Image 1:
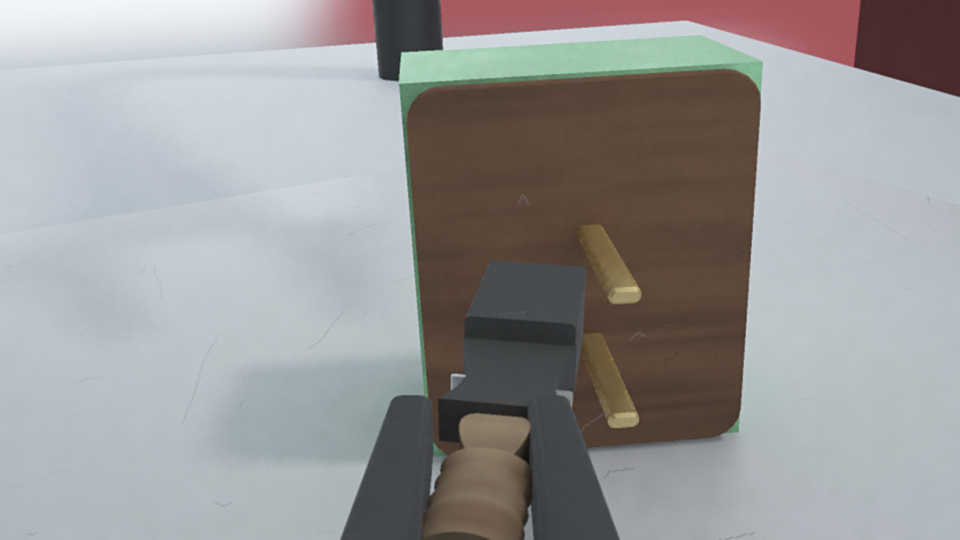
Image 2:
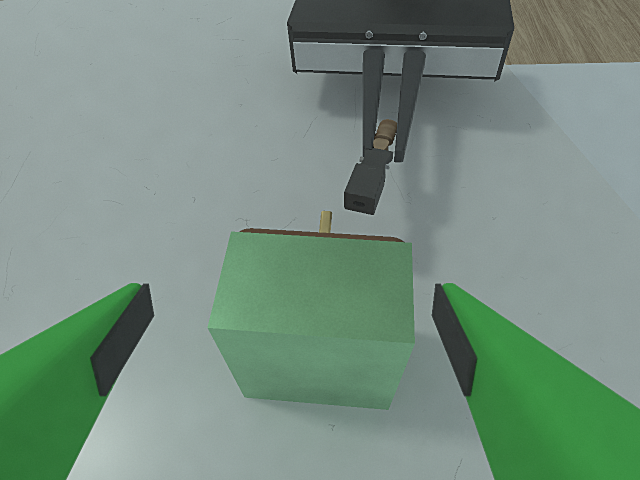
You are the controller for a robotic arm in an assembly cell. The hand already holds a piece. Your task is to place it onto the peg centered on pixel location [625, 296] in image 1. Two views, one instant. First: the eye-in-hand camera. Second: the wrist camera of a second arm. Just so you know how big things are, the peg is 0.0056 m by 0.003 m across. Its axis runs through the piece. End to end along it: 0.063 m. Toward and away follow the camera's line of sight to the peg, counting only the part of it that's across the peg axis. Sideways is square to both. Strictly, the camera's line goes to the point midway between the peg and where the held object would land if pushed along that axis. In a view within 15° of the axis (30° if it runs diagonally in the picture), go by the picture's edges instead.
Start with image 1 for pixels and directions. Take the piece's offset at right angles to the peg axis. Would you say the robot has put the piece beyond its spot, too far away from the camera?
No

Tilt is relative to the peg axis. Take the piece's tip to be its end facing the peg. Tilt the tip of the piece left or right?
Left

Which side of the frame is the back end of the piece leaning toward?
Left

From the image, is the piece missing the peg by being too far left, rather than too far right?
Yes

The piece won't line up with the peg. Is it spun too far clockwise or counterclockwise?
It's spun 3° too far clockwise.

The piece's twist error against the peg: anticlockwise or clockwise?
The twist error is clockwise.

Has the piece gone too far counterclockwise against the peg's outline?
No
